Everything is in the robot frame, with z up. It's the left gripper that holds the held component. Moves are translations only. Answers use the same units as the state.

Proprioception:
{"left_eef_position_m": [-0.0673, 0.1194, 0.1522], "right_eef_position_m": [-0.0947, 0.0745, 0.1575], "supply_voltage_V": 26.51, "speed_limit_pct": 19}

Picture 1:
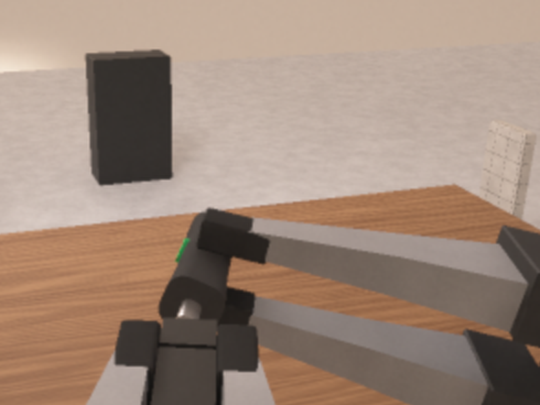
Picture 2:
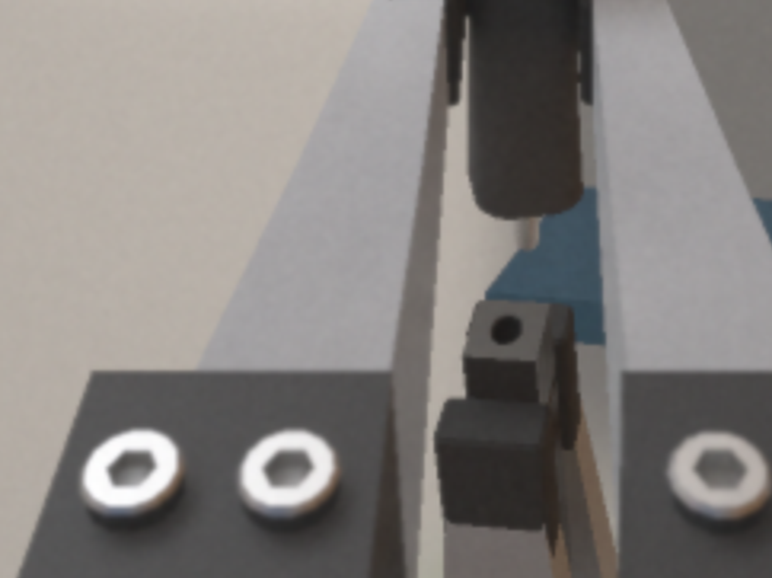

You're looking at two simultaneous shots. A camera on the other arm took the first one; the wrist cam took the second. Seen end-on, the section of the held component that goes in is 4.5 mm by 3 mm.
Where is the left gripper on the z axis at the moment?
0.1522
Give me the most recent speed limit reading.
19%
